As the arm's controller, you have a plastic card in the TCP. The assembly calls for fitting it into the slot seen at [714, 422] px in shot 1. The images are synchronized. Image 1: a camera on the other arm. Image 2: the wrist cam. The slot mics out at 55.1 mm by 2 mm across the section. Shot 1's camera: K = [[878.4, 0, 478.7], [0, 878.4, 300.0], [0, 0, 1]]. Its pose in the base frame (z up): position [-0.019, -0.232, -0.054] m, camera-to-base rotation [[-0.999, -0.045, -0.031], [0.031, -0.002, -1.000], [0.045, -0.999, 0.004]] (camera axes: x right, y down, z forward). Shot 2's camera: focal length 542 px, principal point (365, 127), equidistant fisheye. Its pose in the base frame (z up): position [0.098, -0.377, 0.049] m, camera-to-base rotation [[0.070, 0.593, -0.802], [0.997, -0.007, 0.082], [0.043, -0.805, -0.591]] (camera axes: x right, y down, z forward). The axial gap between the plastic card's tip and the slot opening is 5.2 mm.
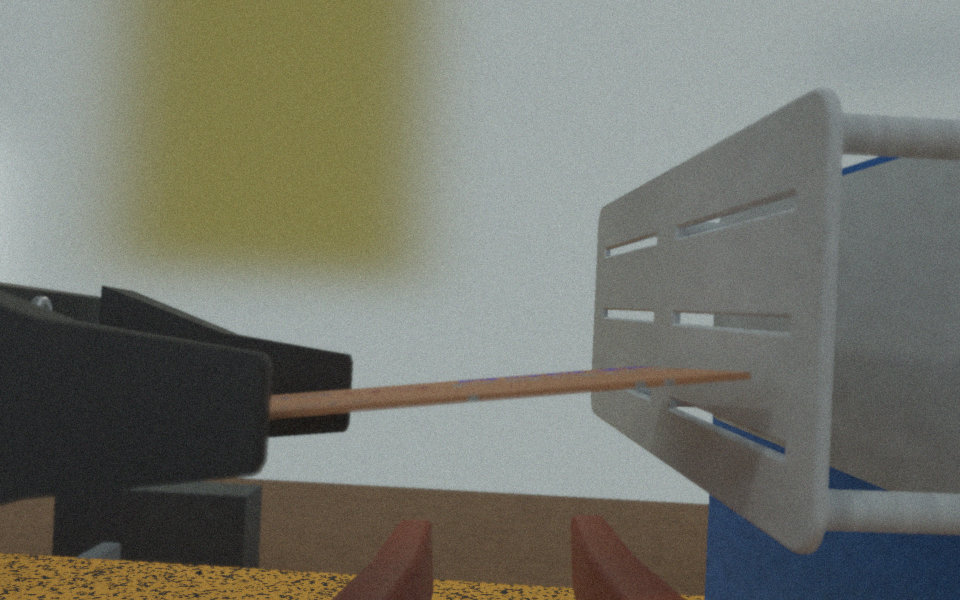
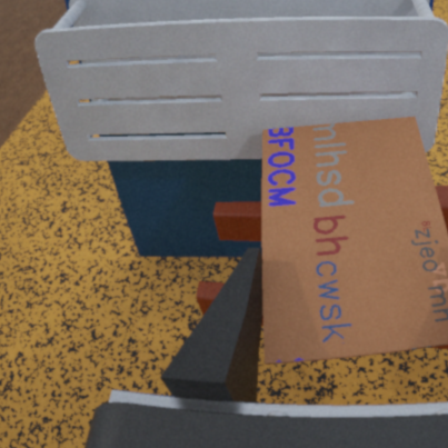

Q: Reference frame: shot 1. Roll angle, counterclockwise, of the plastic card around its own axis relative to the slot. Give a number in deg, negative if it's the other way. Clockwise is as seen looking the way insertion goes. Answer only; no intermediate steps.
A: 3
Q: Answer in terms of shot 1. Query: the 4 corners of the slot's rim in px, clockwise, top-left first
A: (669, 397), (782, 443), (782, 459), (668, 408)
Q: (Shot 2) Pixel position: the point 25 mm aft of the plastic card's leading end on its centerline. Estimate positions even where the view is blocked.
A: (346, 176)
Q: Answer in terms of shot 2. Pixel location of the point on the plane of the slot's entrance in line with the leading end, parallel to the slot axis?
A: (338, 114)
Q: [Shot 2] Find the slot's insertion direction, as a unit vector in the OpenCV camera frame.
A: [-0.09, -0.59, 0.80]
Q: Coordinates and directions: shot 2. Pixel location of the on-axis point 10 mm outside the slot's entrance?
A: (339, 149)
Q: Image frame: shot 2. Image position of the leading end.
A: (339, 123)
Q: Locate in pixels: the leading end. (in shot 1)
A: (684, 371)
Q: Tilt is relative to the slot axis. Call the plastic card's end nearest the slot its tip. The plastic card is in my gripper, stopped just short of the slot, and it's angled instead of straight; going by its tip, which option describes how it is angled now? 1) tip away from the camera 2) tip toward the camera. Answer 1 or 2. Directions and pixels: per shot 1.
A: 1
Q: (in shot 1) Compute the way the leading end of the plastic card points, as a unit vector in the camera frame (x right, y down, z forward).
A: [0.99, -0.07, 0.09]
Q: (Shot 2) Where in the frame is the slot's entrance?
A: (338, 132)
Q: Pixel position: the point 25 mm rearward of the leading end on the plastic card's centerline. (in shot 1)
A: (529, 383)
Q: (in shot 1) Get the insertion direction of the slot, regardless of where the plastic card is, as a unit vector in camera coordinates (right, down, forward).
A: [1.00, 0.04, 0.05]
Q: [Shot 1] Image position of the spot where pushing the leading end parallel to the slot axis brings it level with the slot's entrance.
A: (716, 372)
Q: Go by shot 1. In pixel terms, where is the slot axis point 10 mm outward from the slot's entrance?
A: (652, 420)
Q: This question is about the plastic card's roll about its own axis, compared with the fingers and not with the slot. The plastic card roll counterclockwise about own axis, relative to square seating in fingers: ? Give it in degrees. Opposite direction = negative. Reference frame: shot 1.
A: -1
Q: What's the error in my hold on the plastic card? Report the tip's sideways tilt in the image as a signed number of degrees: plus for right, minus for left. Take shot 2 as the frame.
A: -2°
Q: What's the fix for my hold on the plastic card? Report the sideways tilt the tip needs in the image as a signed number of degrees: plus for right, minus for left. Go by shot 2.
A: 2°
